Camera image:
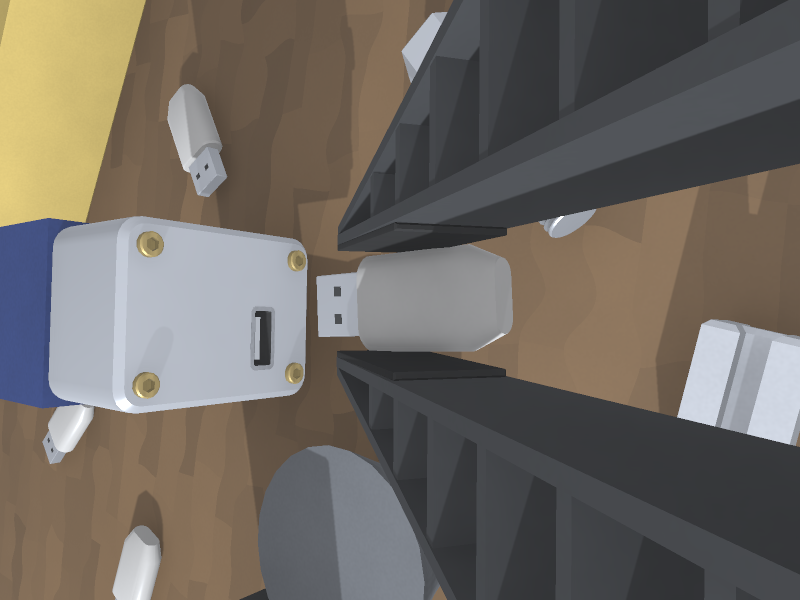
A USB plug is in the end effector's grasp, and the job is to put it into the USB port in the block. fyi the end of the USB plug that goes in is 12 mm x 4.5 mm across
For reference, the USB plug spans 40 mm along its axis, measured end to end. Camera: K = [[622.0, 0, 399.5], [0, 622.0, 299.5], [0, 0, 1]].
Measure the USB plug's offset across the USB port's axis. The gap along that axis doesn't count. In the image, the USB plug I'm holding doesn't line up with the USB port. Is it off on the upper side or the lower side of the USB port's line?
upper
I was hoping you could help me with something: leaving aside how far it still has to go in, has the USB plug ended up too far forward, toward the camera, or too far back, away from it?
forward
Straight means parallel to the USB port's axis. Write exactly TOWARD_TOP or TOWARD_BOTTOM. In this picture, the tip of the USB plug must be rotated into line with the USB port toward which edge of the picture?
TOWARD_TOP
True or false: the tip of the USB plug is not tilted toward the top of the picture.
True
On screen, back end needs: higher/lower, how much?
Lower, 3°
